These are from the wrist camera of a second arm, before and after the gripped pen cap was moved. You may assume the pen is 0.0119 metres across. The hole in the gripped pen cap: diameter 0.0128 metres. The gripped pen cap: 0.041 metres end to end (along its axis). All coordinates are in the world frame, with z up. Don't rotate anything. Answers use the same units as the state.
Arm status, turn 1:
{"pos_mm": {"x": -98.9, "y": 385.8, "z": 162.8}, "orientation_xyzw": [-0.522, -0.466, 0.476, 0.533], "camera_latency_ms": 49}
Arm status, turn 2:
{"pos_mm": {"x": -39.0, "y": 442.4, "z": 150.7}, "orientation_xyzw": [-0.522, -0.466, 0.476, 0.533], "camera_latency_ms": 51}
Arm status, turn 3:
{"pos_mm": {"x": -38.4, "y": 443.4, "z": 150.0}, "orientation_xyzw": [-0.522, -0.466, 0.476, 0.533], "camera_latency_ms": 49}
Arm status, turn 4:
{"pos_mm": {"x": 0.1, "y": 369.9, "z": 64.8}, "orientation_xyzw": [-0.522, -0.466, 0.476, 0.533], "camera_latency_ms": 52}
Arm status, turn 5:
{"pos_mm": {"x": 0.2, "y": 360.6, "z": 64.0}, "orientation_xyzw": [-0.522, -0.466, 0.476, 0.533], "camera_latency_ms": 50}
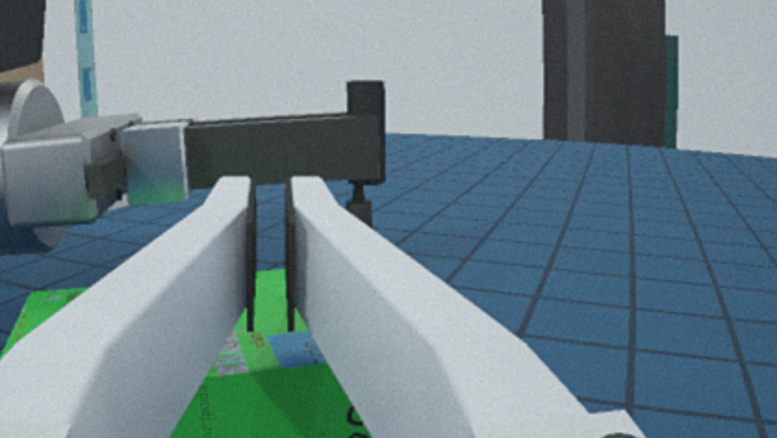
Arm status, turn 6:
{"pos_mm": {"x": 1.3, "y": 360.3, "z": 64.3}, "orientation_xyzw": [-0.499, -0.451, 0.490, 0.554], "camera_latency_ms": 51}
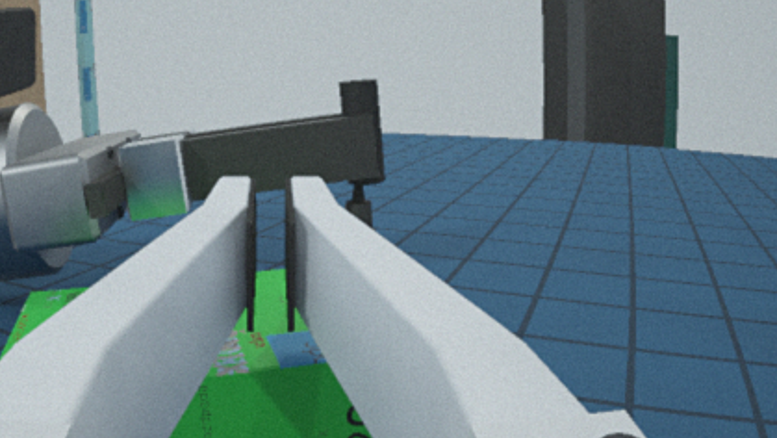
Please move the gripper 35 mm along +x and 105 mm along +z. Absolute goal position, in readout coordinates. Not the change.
{"x": 36.3, "y": 360.3, "z": 169.3}
